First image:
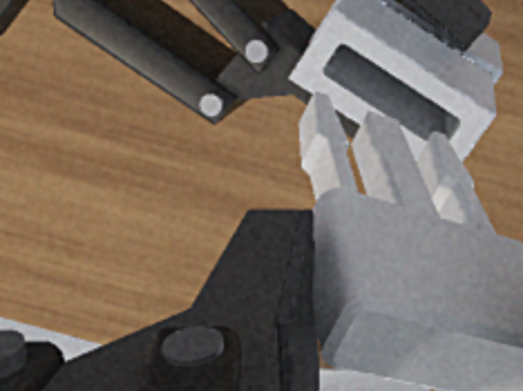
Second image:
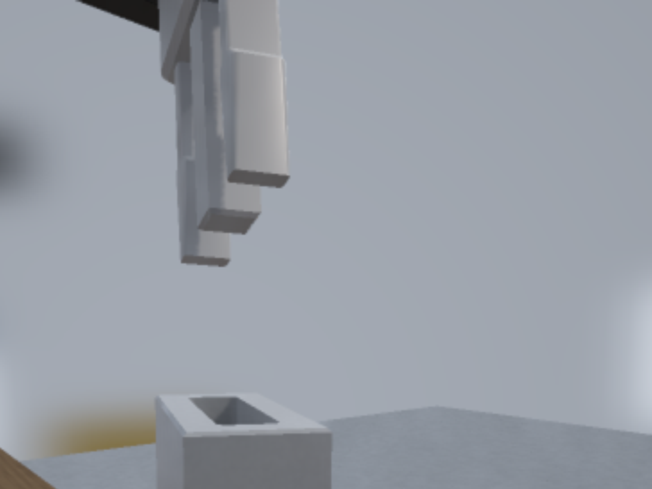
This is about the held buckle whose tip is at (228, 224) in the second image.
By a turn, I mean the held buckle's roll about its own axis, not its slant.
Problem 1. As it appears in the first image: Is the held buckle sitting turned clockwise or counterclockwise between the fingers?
clockwise
